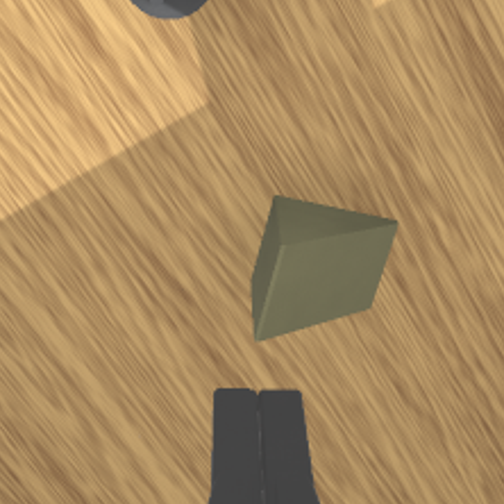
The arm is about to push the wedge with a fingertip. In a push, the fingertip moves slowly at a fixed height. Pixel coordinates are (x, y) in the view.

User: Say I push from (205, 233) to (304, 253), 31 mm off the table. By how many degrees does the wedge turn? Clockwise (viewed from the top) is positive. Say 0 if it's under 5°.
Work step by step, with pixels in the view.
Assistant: In the view, it goes mostly right.
The center of mass is at (308, 265). Projected to the push's height, it's at (311, 281).
The push's line passes above the center of mass.
Pushing right, above the center of mass, turns it clockwise.
Answer: 15
